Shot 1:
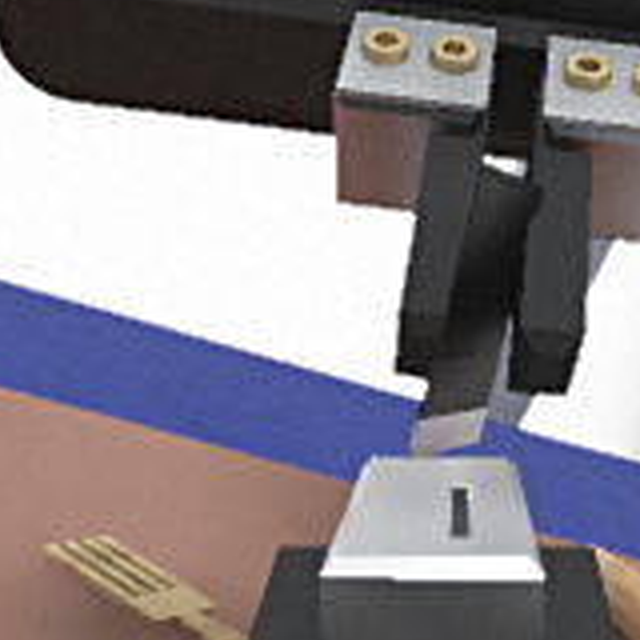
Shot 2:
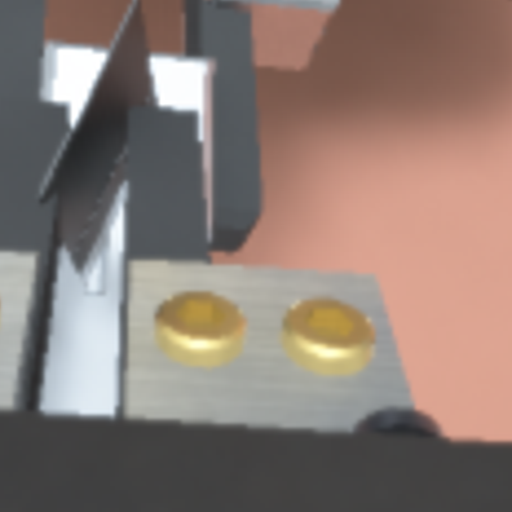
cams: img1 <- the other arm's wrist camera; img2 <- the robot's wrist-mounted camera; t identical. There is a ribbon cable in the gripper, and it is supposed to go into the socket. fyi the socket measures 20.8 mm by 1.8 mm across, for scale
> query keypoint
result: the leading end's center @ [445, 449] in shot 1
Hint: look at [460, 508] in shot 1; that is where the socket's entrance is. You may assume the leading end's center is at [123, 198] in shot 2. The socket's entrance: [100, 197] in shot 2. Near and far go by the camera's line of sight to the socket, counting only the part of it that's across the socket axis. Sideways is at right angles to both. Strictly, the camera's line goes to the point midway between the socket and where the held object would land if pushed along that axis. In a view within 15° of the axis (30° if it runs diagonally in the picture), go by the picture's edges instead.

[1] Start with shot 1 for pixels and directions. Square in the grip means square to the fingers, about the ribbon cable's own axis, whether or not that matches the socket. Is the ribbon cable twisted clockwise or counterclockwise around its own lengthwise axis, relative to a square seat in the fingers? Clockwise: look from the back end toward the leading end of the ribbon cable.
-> clockwise
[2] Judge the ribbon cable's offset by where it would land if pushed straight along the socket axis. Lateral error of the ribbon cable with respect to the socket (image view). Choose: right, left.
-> Left
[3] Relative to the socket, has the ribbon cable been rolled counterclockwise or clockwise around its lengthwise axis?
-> clockwise
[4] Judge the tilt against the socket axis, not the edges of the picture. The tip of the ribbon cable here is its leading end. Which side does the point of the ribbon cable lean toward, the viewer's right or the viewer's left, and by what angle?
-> The viewer's left, 15°
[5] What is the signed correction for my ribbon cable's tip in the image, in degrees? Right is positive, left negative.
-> 15°
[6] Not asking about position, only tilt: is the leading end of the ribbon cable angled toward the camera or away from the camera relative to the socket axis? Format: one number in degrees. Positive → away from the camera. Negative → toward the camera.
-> 0
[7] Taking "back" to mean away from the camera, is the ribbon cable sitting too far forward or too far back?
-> too far back
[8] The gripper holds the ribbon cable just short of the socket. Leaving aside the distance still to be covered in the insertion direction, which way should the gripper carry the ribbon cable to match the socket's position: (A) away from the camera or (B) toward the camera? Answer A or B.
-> B
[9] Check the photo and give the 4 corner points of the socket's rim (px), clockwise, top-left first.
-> [452, 485], [468, 485], [470, 536], [451, 536]
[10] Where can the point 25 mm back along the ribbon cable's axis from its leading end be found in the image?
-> [507, 212]
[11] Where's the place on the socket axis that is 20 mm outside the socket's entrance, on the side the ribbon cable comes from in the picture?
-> [460, 317]
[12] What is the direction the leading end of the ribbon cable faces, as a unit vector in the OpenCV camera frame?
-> [-0.24, 0.94, 0.24]
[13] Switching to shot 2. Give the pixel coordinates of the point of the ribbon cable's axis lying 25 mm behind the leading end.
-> [95, 108]
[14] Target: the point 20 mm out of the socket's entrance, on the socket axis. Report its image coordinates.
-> [130, 135]
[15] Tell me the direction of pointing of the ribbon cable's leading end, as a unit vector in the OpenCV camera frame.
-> [0.14, 0.44, 0.89]
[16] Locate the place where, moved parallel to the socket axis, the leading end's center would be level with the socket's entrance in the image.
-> [114, 214]
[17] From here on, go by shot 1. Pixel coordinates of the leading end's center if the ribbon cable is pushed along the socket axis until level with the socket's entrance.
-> [445, 504]
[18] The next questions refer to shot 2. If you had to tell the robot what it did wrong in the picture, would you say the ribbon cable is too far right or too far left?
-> I'd say it's too far right.
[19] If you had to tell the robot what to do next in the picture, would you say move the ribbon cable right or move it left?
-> I'd say move it left.
